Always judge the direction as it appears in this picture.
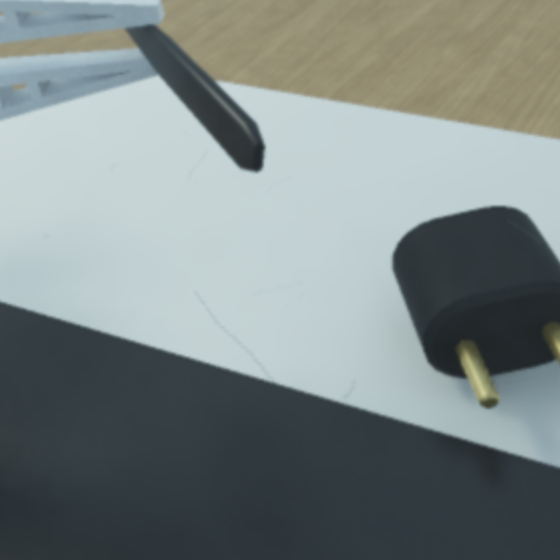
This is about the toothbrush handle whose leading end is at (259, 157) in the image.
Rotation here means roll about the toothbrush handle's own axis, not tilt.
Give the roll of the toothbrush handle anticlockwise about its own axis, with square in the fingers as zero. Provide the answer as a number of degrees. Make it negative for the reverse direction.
-14
